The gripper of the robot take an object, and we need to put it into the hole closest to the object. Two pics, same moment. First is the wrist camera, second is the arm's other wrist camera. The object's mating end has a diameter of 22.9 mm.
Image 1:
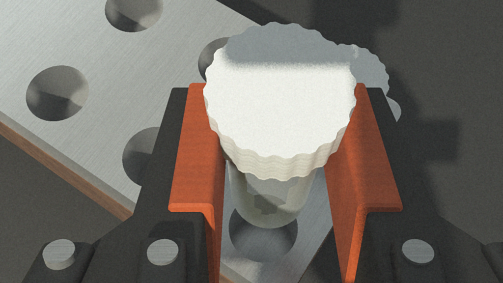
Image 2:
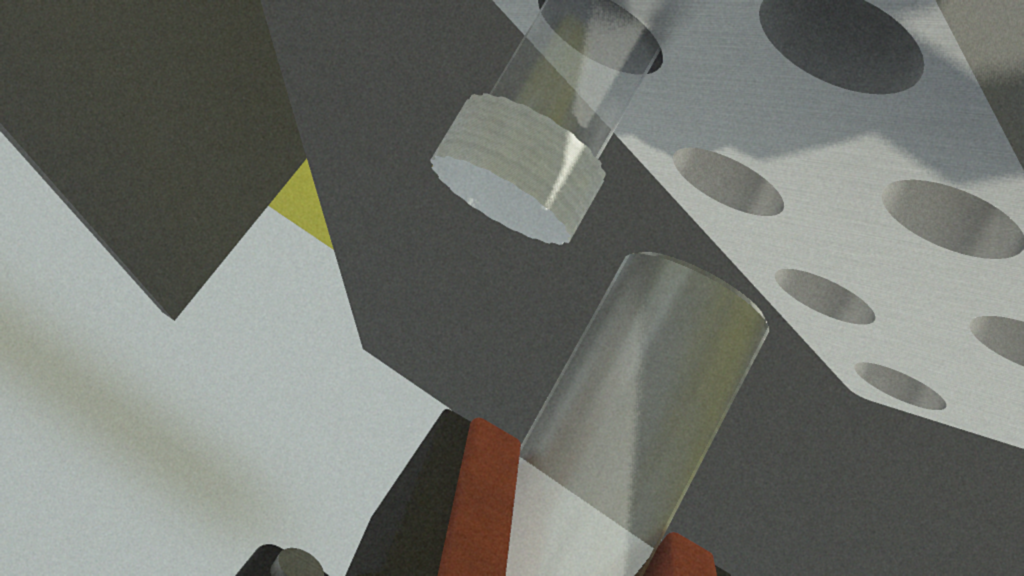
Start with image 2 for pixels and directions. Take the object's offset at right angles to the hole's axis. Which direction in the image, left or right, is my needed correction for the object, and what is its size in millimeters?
Right, 1.0 mm

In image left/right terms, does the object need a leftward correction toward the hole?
No
